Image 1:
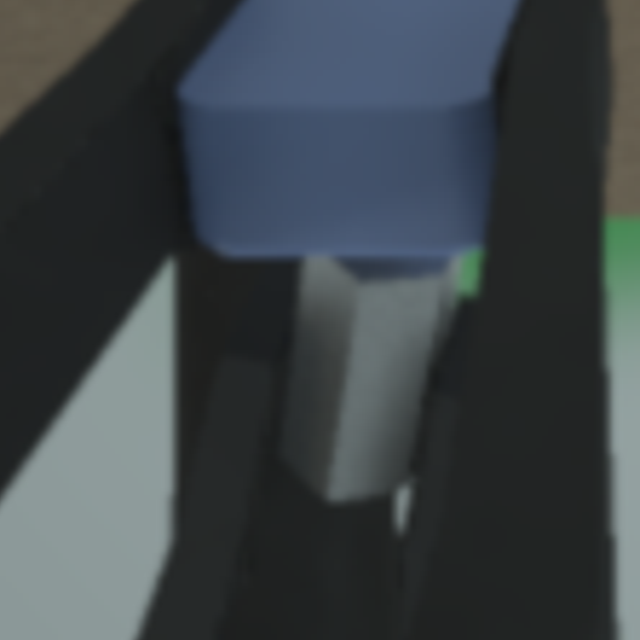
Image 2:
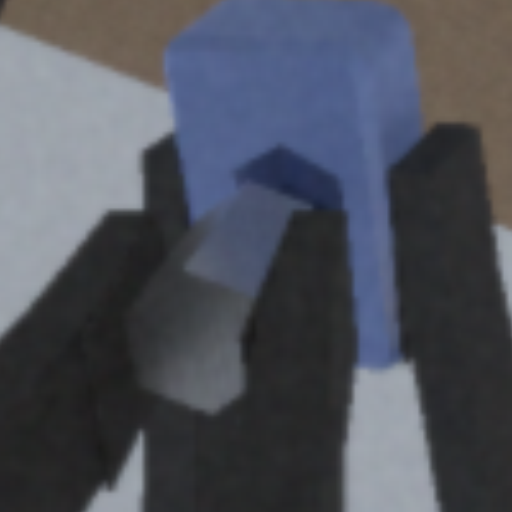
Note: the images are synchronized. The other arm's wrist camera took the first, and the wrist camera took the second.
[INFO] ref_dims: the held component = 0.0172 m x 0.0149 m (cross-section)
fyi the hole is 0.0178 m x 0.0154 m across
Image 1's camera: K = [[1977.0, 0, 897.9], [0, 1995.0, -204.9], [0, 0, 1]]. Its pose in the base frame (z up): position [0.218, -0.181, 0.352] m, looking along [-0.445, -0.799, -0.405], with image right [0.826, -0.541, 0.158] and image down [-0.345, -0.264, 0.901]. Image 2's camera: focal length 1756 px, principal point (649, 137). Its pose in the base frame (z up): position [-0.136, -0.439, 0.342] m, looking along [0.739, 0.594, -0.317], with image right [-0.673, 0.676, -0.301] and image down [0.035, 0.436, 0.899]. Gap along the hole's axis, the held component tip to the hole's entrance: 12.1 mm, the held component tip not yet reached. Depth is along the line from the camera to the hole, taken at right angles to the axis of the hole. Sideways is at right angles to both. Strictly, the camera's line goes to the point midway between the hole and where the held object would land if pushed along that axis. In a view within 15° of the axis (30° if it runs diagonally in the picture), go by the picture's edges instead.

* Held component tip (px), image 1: (389, 231)
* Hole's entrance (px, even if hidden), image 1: (394, 131)
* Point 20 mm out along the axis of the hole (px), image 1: (408, 298)
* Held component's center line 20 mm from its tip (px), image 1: (367, 369)
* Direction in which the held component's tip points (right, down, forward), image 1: [0.24, -0.86, -0.45]
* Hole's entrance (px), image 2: (290, 204)
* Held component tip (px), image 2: (261, 245)
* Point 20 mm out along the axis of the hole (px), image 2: (222, 278)
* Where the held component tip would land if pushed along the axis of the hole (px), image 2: (300, 201)
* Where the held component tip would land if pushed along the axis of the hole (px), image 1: (380, 128)
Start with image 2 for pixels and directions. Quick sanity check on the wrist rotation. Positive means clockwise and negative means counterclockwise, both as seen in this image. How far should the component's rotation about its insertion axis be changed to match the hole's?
5°
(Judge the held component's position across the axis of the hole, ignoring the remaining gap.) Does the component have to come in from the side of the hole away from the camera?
No
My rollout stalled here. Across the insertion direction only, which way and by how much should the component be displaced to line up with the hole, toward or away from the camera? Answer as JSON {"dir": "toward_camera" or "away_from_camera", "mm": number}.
{"dir": "away_from_camera", "mm": 1.5}
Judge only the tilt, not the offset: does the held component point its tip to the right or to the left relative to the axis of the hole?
Left
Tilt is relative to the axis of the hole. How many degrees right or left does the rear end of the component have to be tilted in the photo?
4° left.
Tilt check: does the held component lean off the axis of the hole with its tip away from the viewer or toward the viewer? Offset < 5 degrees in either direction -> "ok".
Away
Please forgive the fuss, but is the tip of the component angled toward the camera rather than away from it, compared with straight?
No
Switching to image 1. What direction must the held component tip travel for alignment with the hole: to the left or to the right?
Right
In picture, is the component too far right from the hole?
No
